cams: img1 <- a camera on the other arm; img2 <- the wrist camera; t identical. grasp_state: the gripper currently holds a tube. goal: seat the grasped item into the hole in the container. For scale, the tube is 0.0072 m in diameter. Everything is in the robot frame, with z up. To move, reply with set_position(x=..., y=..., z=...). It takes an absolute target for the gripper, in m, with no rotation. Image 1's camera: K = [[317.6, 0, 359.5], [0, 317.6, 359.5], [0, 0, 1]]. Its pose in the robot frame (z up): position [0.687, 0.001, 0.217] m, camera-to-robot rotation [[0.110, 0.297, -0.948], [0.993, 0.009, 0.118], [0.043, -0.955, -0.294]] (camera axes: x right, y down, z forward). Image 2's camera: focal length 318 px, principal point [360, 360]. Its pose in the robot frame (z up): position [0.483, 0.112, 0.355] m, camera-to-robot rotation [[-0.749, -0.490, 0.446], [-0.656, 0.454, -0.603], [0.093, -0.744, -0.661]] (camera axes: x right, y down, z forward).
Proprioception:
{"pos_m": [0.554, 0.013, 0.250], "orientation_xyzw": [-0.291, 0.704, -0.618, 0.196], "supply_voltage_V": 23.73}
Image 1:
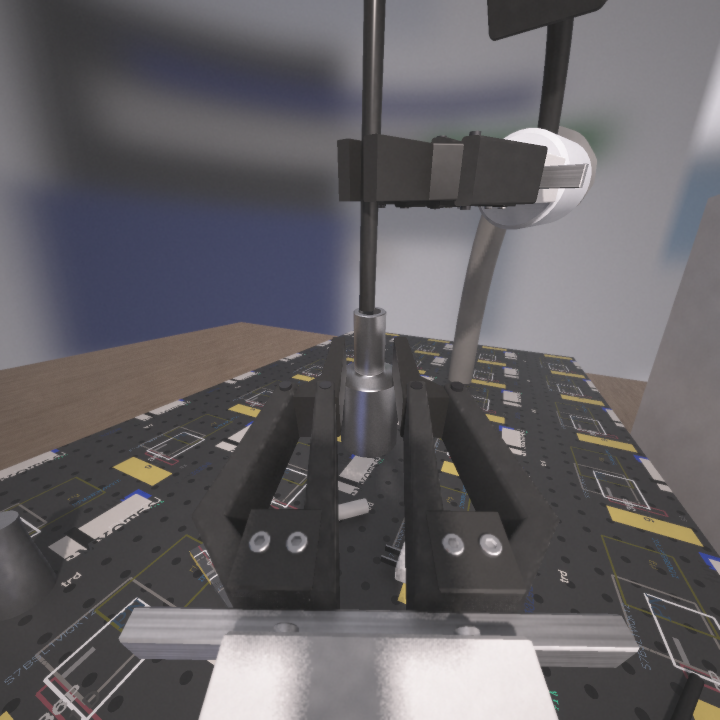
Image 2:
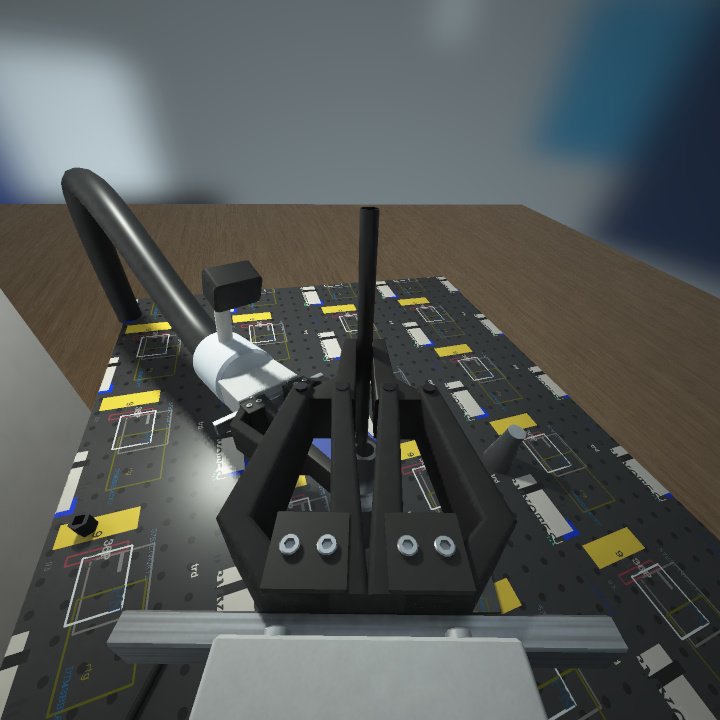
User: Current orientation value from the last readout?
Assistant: [-0.291, 0.704, -0.618, 0.196]

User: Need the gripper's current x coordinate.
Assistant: 0.554
